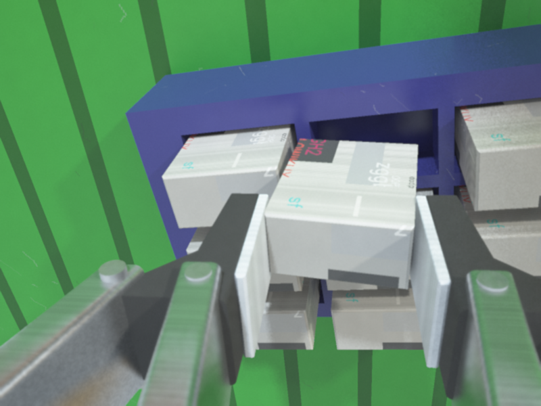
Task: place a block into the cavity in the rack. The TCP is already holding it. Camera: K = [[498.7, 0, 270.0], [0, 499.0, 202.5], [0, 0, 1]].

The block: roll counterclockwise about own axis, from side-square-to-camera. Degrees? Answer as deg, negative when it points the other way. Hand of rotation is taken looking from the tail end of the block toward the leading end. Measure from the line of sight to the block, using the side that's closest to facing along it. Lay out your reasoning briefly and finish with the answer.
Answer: Across its leading end, its midline runs from (303, 164) to (412, 171)
Square to the camera, that would run from (304, 155) to (410, 180)
So it's rolled about 11° counterclockwise
Final answer: 11

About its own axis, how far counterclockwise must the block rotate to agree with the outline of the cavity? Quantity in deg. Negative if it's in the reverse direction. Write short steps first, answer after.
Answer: Across its leading end, its midline runs from (303, 164) to (412, 171)
Matched to the cavity, that would run from (304, 169) to (412, 165)
So it's rolled about 7° clockwise
Final answer: 7

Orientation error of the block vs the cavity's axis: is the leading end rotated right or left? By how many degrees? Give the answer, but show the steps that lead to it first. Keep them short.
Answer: Leading end at (356, 168)
30 mm back along its center line: (341, 230)
If it were straight, that would be at (354, 230)
The difference has a component of 12.8 px left
At about 4.44 px/mm, that's 12.8 / 4.44 = 2.9 mm
Its tail end leans asin(2.9 / 30) = 6° that way, so its leading end points right
Final answer: right, 6°

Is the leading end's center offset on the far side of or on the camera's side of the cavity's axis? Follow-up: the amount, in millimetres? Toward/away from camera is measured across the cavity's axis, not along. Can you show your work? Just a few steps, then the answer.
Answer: Leading end at (356, 168), cavity at (374, 148)
Gap along the axis ≈ 6.5 mm
Pushed straight in, it lands at (357, 157)
Its miss has a component of 8.8 px away from the camera
Scale that way ≈ 3.15 px/mm
Offset = 8.8 / 3.15 = 2.8 mm
Final answer: far side, 2.8 mm
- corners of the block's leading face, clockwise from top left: (302, 139), (415, 145), (410, 195), (304, 187)
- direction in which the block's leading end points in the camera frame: [0.26, -0.53, 0.81]
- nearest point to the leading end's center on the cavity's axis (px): (374, 158)
